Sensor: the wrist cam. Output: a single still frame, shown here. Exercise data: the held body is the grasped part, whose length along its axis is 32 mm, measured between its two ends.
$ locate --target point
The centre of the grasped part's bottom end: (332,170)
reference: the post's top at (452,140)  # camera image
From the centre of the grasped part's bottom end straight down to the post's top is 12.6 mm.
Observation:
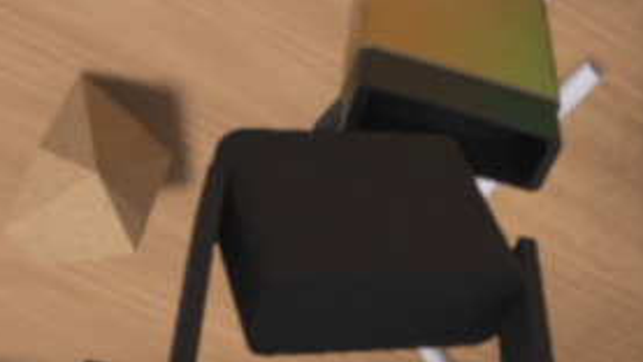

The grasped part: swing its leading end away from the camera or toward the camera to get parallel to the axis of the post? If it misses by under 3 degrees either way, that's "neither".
away
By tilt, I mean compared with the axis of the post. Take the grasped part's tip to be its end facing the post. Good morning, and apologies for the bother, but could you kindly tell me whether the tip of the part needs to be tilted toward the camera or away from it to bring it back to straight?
Away
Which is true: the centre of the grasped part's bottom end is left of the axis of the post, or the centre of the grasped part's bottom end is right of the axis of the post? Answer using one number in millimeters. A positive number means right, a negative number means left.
-20.5
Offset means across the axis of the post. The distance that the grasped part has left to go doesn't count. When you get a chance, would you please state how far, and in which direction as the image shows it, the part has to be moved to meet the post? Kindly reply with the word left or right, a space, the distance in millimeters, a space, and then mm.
right 20.5 mm
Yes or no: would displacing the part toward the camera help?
No
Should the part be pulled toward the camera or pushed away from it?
pushed
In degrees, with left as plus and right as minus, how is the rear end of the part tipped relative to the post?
-20°
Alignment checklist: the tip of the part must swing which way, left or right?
right
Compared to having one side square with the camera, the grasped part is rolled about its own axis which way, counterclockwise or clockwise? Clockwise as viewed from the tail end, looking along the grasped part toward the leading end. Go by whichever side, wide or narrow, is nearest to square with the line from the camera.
clockwise
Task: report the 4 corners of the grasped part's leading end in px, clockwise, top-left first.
(220,125), (463,134), (429,210), (198,208)
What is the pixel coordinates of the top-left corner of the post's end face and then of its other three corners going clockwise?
(358,81), (566,140), (538,194), (337,140)
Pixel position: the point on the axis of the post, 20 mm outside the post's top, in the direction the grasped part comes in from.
(452,213)
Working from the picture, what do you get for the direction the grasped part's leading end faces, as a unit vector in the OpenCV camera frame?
[-0.29, -0.69, 0.66]
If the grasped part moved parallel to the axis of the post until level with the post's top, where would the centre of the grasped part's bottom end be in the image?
(338,126)
